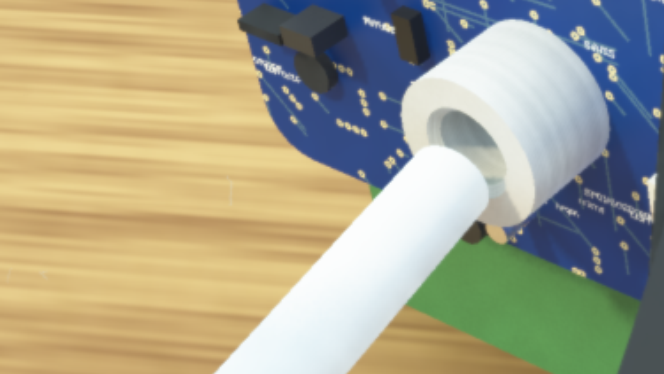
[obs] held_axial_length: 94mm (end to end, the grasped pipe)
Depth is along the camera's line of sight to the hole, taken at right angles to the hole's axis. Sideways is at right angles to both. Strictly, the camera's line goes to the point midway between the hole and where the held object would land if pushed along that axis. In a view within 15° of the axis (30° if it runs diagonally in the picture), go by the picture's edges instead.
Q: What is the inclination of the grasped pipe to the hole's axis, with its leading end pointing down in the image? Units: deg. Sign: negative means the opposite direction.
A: -8

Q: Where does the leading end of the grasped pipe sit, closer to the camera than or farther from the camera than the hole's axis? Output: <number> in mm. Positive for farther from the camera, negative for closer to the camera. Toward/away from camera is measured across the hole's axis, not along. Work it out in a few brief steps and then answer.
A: Leading end at (451, 181), hole at (466, 153)
Gap along the axis ≈ 3.8 mm
Pushed straight in, it lands at (469, 167)
Its miss has a component of 6.6 px farther from the camera
Scale that way ≈ 3.86 px/mm
Offset = 6.6 / 3.86 = 1.7 mm
So: +1.7

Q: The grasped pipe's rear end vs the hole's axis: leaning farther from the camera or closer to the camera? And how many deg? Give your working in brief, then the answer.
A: If it were straight, the grasped pipe would be seen about 59° from end-on
It's seen about 52° from end-on
Its rear end leans 59 - 52 = 7° closer to the camera, so its leading end points farther from the camera
So: Closer, 7 degrees
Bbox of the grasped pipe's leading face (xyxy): [413, 146, 488, 215]
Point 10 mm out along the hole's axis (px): (417, 192)
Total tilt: 11 degrees
